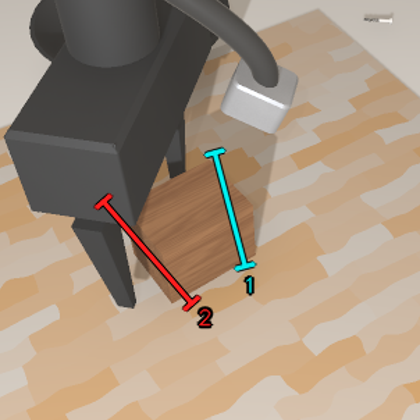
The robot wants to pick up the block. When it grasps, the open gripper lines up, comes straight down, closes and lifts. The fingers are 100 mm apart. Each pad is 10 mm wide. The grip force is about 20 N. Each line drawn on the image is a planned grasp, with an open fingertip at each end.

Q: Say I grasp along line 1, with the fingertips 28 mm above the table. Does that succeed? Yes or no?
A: No
